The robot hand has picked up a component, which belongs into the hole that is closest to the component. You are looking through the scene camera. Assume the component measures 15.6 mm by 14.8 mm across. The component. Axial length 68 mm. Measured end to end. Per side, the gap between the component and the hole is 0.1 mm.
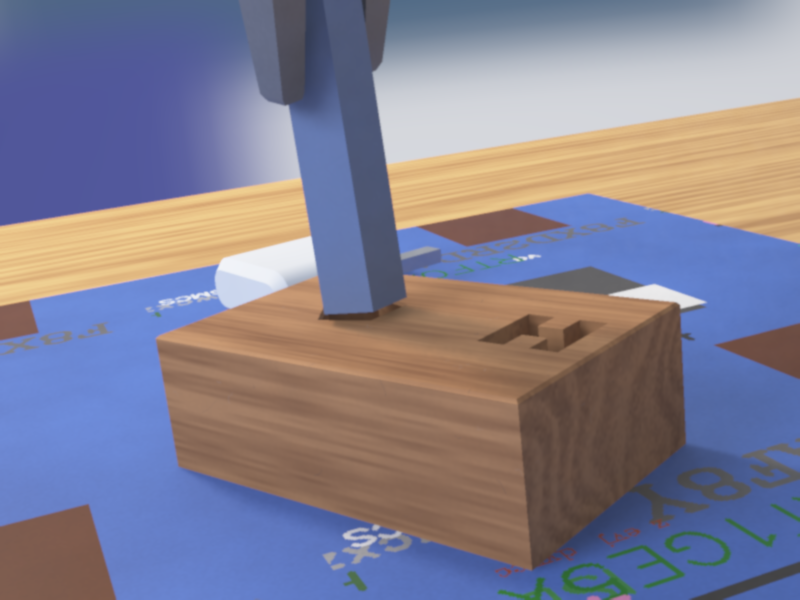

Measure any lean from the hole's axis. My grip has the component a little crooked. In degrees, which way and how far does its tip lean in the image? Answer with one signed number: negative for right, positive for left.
-2°

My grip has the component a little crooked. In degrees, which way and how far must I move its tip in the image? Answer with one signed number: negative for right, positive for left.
2°

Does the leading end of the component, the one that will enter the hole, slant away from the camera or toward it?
toward

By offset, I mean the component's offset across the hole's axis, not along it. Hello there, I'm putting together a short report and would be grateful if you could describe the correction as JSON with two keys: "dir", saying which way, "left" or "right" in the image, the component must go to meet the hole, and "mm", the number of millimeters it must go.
{"dir": "left", "mm": 0.7}

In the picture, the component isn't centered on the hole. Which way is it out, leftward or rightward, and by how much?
Rightward, 0.7 mm

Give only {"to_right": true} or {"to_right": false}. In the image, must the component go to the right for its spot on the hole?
{"to_right": false}

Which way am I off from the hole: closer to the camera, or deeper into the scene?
Closer to the camera.
